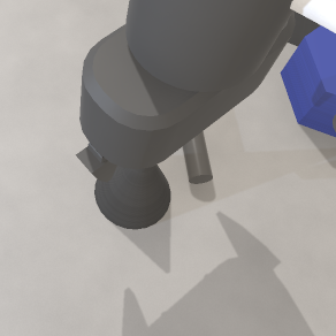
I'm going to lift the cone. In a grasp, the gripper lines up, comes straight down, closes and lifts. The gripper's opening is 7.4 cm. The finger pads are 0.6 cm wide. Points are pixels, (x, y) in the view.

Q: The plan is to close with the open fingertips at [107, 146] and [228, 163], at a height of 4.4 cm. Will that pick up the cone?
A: No.
